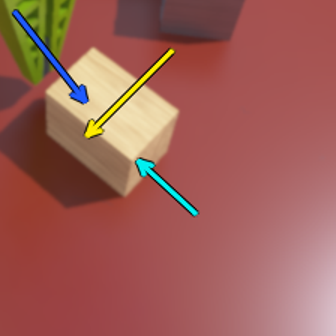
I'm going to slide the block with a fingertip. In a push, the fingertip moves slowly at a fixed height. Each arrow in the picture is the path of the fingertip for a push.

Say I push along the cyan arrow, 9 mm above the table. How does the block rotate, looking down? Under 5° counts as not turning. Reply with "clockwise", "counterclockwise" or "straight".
straight
